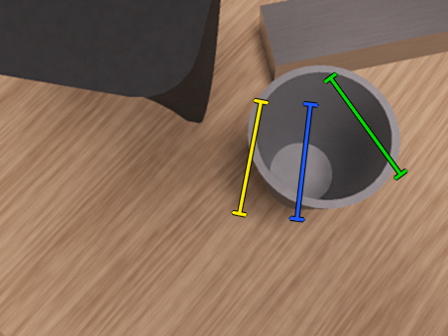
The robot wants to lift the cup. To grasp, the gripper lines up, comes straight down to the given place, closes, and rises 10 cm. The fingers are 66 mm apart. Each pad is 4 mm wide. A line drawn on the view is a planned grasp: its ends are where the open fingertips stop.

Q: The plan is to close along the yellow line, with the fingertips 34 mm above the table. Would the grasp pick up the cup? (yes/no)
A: no
